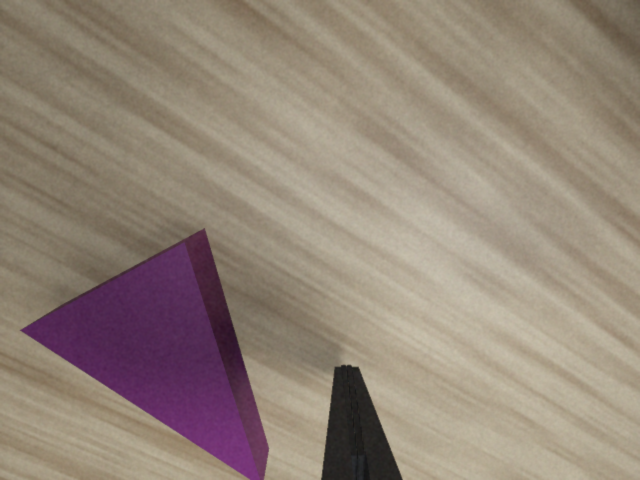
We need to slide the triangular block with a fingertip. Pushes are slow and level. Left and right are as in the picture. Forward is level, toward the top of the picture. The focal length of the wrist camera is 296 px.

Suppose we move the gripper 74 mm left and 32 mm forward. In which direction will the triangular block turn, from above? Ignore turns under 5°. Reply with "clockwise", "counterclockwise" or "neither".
counterclockwise
